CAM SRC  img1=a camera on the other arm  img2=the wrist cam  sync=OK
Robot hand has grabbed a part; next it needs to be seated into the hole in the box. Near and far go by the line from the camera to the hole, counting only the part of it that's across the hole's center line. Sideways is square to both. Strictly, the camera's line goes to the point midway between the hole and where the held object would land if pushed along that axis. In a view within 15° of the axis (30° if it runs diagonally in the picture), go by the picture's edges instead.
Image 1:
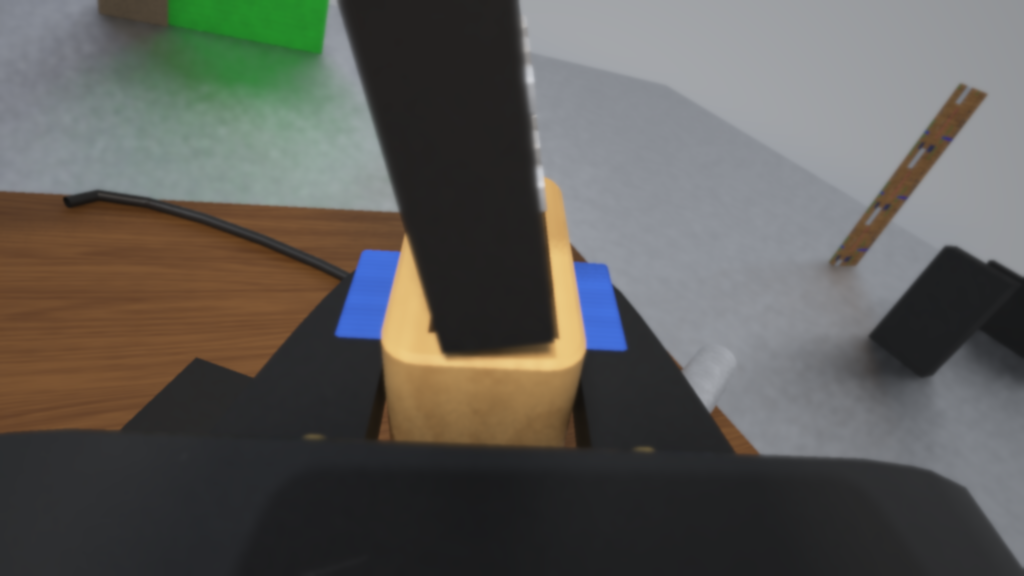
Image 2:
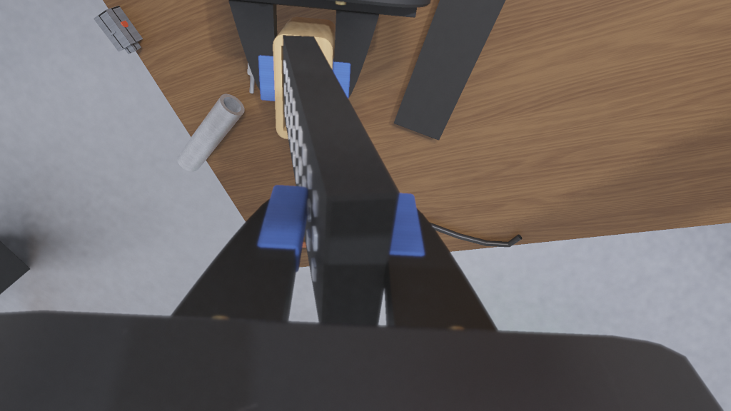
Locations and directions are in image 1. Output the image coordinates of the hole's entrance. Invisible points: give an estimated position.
[495, 245]
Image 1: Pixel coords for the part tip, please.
[499, 258]
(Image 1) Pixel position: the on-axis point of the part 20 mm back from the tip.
[478, 136]
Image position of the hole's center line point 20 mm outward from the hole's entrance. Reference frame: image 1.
[504, 131]
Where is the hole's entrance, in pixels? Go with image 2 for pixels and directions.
[300, 92]
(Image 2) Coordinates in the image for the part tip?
[298, 78]
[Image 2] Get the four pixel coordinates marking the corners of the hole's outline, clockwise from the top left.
[281, 45], [319, 48], [317, 133], [283, 130]
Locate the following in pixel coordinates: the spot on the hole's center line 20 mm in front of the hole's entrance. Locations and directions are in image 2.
[295, 106]
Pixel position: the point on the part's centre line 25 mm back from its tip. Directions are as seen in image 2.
[303, 96]
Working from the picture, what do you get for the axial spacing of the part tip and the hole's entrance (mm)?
3
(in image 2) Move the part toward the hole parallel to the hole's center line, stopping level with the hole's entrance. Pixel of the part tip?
[299, 76]
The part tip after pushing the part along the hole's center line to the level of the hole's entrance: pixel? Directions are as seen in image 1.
[498, 273]
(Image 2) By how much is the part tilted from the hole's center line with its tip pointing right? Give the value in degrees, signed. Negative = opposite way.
-11
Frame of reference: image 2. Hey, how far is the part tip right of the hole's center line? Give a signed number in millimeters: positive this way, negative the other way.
-3
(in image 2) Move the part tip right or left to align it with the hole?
Right
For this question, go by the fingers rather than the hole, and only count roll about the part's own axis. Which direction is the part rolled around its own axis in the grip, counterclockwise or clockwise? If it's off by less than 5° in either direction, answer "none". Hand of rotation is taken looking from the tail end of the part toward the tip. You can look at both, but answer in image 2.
none
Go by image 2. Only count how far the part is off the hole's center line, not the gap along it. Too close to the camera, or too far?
Too close.
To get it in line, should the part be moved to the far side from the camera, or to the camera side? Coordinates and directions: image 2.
To the far side from the camera, 7 mm.
